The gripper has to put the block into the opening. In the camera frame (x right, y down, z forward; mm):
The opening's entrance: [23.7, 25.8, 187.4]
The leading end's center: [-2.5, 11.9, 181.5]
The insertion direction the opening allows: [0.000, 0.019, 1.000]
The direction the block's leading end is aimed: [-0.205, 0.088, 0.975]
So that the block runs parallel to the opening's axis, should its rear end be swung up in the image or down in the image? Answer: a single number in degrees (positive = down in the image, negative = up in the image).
4
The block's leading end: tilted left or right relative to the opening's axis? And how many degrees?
12° left
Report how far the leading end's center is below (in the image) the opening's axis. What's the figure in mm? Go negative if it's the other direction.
-14
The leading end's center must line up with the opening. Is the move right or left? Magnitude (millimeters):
26 mm right
